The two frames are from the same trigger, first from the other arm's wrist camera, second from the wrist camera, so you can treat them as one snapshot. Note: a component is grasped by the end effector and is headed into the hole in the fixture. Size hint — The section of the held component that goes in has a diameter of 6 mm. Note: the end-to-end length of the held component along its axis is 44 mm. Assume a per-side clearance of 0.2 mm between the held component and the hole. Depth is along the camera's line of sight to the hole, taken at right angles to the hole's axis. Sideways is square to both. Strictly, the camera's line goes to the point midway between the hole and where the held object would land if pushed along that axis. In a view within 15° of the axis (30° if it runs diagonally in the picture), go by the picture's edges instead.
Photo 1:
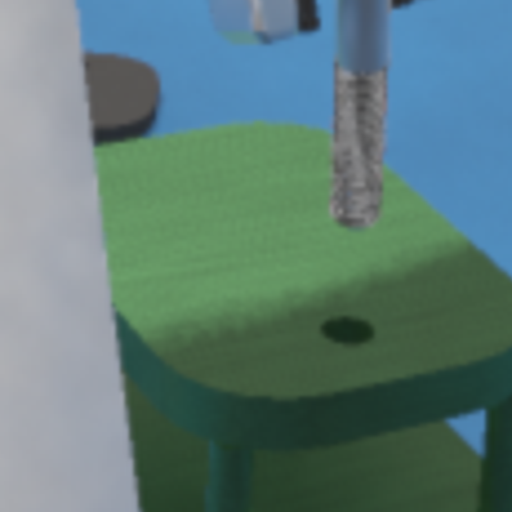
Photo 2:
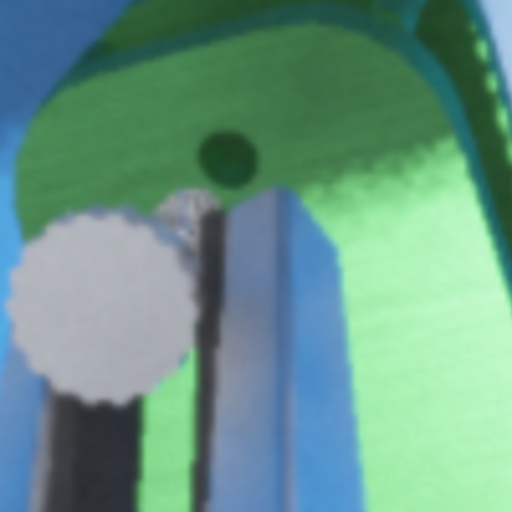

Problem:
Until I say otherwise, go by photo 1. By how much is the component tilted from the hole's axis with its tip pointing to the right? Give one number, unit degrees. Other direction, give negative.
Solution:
1

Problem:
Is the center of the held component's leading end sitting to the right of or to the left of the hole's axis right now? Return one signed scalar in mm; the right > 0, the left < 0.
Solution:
0.0

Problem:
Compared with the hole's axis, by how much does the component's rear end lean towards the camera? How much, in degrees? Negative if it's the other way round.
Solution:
15

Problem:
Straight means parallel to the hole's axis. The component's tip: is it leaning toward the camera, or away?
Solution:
away
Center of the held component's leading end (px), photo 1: (355, 212)
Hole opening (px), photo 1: (348, 330)
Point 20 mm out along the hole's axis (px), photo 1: (358, 177)
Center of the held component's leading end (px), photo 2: (194, 219)
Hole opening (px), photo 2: (228, 159)
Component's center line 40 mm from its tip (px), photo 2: (112, 300)
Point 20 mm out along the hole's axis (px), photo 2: (183, 238)
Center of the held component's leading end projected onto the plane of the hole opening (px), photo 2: (228, 159)
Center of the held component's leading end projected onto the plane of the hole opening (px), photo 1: (347, 330)
